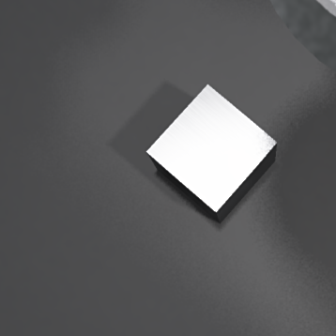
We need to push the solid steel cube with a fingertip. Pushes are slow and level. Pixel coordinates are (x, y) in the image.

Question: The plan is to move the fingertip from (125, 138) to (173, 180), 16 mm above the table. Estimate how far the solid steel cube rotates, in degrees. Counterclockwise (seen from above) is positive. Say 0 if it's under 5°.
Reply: 31
